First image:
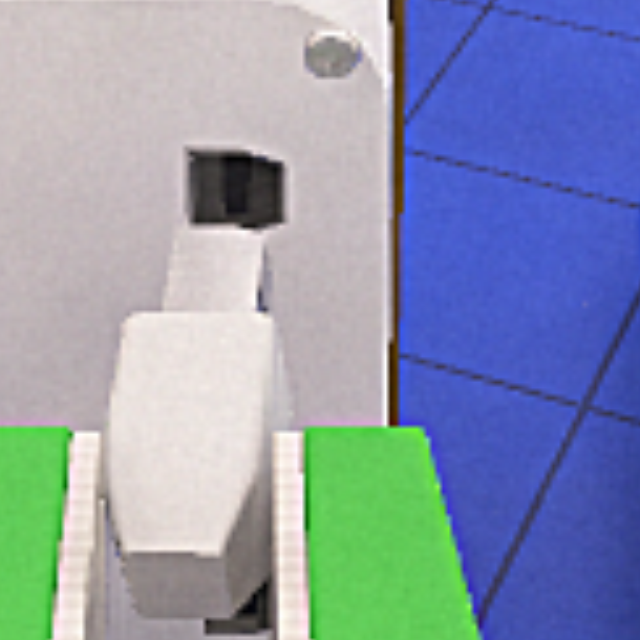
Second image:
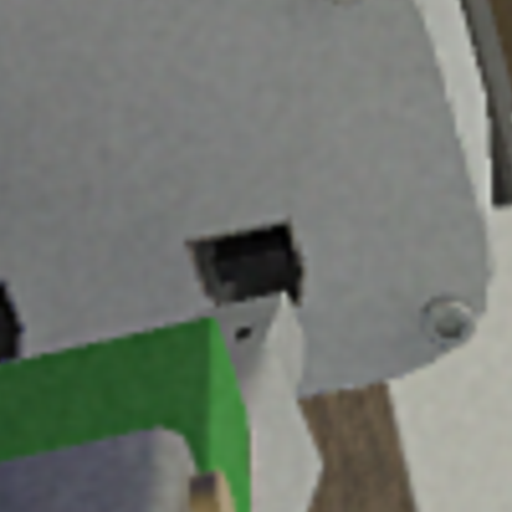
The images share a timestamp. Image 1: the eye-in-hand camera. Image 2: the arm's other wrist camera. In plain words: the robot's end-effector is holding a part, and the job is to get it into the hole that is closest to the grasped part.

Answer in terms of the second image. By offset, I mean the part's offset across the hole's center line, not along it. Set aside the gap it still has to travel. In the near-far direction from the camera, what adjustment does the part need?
Move it farther from the camera.

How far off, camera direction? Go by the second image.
0.9 mm too close to the camera.

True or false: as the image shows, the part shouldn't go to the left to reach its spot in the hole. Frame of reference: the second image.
False

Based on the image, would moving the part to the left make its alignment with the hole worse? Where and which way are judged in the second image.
No

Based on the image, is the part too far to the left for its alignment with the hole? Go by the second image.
No

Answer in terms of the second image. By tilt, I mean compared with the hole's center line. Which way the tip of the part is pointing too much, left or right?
It points too much to the right.

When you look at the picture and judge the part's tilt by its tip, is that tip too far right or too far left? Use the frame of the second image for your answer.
The tip is too far right.

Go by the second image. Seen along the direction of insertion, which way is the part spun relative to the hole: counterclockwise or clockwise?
It's spun counterclockwise.

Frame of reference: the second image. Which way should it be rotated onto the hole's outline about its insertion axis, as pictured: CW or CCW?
CW

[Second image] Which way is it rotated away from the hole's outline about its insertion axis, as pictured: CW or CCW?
CCW
